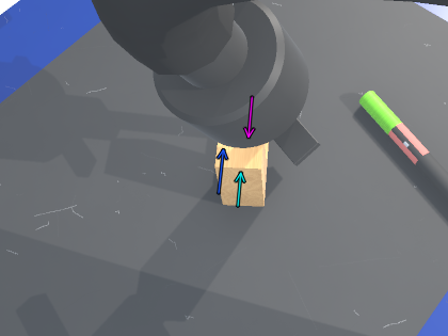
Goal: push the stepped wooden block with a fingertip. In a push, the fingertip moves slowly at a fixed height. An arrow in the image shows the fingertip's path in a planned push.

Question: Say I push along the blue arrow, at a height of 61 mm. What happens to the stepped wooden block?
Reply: It slides, and turns clockwise by about 30° (seen from above).
